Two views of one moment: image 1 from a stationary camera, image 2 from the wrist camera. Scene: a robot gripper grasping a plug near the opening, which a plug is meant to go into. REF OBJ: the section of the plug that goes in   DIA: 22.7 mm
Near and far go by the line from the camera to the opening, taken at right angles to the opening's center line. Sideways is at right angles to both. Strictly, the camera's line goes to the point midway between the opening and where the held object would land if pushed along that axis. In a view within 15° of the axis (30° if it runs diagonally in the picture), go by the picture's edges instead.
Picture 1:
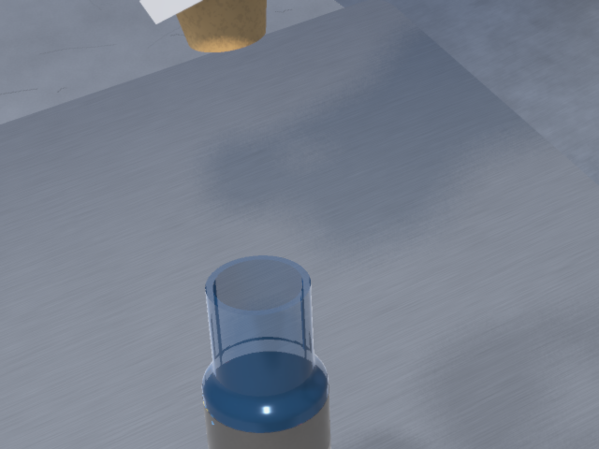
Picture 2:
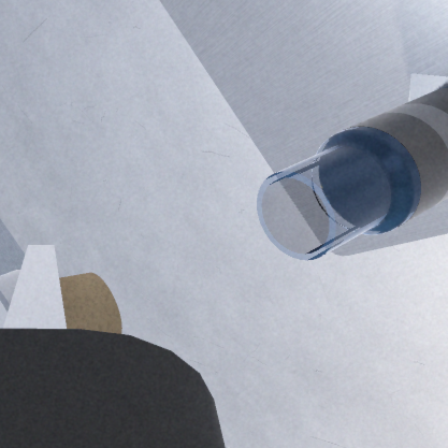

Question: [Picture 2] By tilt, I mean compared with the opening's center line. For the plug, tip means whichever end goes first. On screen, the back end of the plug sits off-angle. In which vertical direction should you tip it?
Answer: Down
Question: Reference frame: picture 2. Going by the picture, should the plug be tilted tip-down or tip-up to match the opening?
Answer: tip-up
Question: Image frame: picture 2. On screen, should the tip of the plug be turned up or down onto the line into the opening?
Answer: up
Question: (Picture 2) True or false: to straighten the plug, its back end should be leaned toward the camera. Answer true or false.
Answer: true
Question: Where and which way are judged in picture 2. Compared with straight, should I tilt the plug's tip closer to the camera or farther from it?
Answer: Farther from the camera.
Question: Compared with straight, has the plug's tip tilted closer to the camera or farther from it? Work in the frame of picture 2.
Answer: Closer to the camera.
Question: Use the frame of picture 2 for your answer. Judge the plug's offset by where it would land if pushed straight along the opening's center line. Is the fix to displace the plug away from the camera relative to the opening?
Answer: No
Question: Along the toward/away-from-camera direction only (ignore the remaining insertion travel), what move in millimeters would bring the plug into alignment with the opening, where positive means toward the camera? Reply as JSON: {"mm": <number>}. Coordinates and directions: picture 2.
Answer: {"mm": 3}
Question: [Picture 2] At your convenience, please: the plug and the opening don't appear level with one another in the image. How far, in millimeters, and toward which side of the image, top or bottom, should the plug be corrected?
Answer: Toward the bottom, 1 mm
